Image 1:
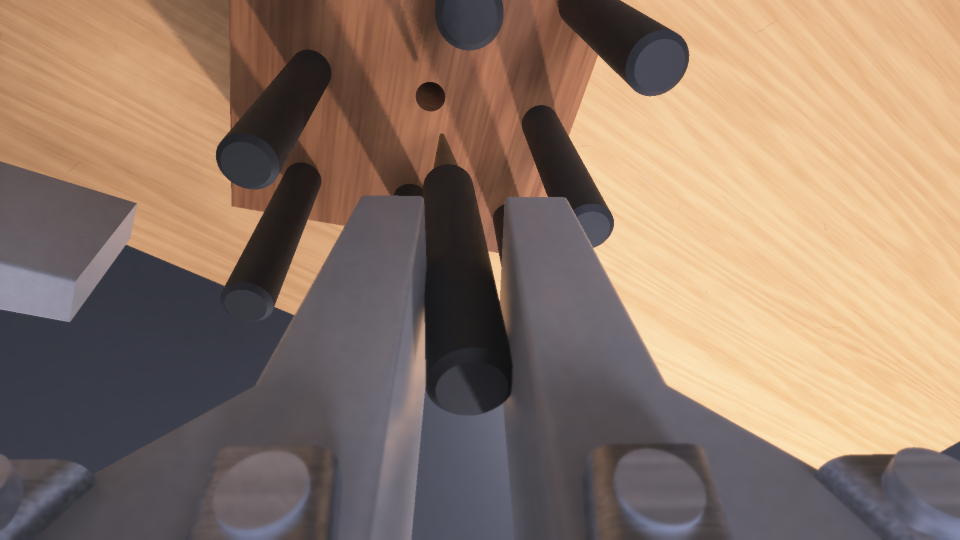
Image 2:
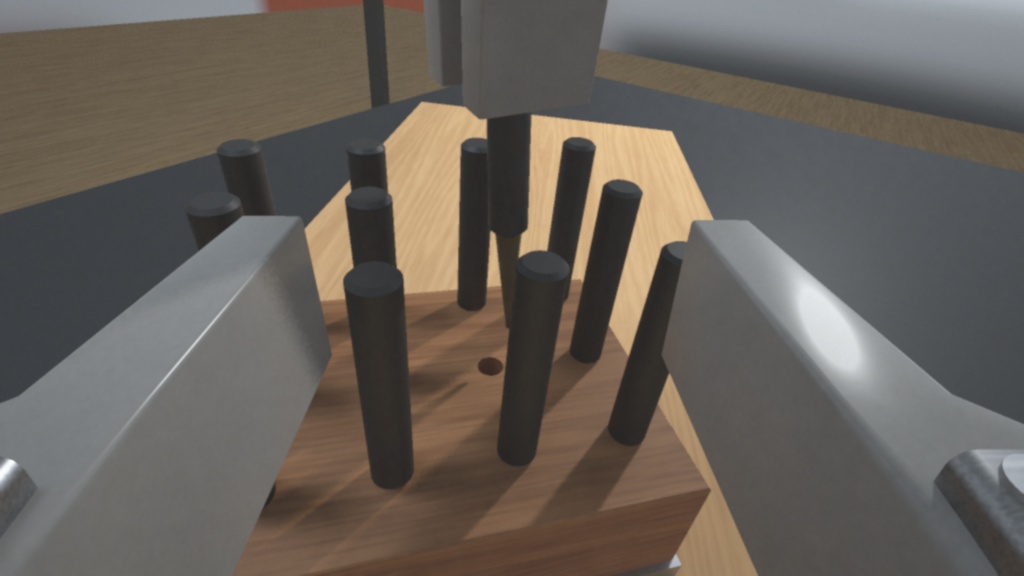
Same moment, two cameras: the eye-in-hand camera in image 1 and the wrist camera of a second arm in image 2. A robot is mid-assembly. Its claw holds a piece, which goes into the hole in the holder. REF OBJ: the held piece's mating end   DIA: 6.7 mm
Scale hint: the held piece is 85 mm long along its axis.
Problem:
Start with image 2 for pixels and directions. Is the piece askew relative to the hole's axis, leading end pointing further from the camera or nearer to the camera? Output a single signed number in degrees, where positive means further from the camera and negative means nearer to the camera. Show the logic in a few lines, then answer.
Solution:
If it were straight, the piece would be seen about 50° from end-on
It's seen about 49° from end-on
Its tail end leans 50 - 49 = 1° nearer to the camera, so its leading end points further from the camera
Final answer: 1
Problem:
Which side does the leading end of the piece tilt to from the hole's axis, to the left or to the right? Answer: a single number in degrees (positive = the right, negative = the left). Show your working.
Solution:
Leading end at (508,326)
50 mm back along its center line: (508,155)
If it were straight, that would be at (525,154)
The difference has a component of 16.8 px to the left
At about 4.54 px/mm, that's 16.8 / 4.54 = 3.7 mm
Its tail end leans asin(3.7 / 50) = 4° that way, so its leading end points to the right
Final answer: 4
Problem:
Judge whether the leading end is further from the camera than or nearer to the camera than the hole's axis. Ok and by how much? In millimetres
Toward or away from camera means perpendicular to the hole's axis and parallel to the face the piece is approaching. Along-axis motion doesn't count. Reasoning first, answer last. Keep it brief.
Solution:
Image 2: leading end at (508,326), hole at (490,366)
Image 1: leading end at (442,136), hole at (430,96)
Let g be the gap along the axis, d the offset away from image 2's camera, and s the offset to the right in image 2
s ≈ 3.9 mm
In image 2 it looks 11.2 mm out along the axis: 0.71 g + 0.71 d - 0.01 s = 11.2
In image 1 it looks 2.9 mm across the axis (right is positive): 0.89 d - 0.46 s = 2.9
Solving: g = 10.6 mm, d = 5.3 mm
Final answer: 5.3 mm further
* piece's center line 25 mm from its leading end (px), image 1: (446,174)
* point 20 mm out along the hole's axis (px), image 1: (430,125)
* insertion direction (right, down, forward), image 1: [-0.07, -0.58, 0.81]
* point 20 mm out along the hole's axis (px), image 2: (494,311)
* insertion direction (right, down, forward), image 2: [-0.08, 0.81, 0.59]
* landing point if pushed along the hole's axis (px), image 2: (505,354)
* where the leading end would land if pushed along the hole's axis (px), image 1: (441,120)
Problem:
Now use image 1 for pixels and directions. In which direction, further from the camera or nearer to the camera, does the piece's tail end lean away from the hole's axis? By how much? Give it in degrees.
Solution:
4 deg nearer
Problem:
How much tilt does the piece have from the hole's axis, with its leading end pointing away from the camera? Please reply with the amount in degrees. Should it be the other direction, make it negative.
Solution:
4
